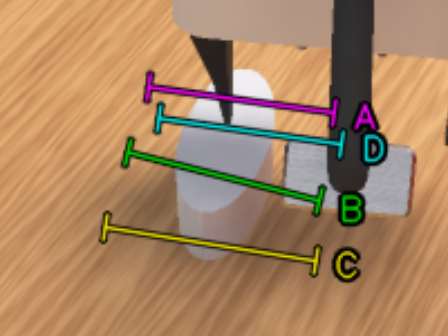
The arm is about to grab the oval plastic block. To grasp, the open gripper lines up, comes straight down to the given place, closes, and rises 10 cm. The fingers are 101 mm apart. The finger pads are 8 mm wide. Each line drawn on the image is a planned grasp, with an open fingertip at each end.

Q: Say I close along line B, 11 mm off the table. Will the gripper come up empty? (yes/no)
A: no
